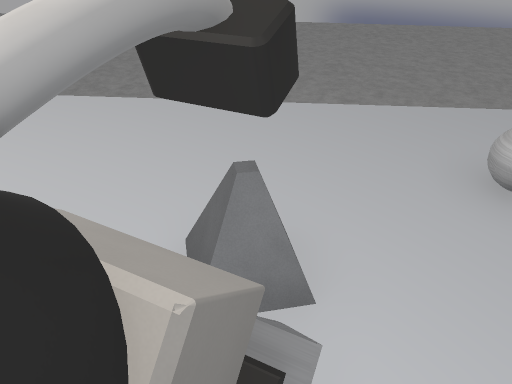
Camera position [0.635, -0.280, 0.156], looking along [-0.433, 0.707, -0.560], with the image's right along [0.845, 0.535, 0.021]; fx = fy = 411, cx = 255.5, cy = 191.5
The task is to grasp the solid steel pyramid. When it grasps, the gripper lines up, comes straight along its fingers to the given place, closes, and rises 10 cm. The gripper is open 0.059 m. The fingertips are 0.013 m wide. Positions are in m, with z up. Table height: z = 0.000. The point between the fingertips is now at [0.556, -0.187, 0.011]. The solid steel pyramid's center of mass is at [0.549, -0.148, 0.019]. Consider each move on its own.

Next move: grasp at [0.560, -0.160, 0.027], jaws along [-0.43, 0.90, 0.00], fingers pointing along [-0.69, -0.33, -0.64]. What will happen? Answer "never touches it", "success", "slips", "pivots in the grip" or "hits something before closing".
hits something before closing

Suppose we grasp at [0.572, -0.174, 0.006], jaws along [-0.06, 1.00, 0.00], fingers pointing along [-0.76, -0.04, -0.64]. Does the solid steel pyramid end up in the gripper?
No

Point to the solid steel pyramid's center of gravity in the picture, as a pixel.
[245, 242]
